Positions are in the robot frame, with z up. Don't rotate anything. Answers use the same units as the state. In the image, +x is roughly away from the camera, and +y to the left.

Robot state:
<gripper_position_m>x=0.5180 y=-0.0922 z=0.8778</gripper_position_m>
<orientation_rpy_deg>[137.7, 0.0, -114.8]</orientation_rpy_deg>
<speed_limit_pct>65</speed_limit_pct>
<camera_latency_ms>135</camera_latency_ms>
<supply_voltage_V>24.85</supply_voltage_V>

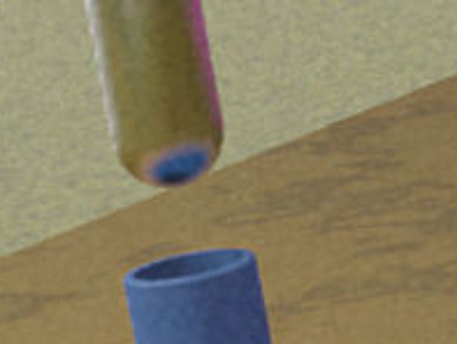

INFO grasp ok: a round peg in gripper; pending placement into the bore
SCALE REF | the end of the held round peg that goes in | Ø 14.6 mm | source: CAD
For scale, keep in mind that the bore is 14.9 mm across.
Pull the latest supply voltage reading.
24.85 V
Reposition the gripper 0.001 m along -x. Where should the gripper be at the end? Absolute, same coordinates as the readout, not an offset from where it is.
x=0.5170 y=-0.0922 z=0.8778
